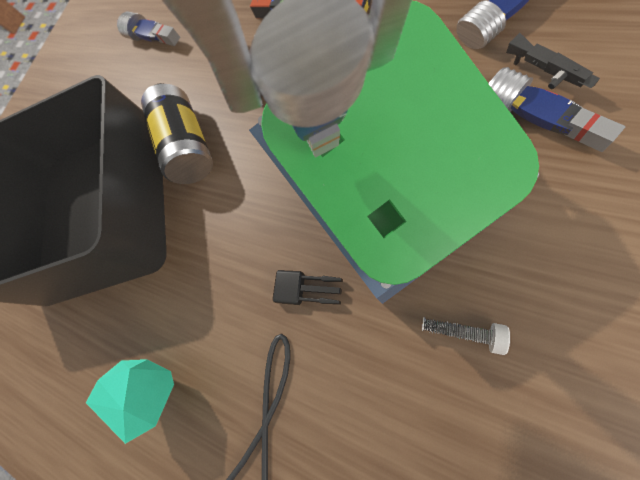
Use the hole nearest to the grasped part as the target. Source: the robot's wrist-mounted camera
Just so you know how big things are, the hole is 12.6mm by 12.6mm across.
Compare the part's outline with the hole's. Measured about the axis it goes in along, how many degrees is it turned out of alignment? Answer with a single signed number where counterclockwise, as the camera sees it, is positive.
-11 degrees

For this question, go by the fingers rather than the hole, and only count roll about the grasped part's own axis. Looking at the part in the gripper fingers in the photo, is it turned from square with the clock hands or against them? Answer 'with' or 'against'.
against

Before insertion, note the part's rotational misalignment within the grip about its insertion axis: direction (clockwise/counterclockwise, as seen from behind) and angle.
Counterclockwise, 6°

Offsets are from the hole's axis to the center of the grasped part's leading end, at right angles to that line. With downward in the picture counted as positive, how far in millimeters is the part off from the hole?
+3 mm

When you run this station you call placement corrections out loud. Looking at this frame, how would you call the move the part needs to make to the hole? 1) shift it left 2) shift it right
2

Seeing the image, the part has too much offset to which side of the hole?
The left
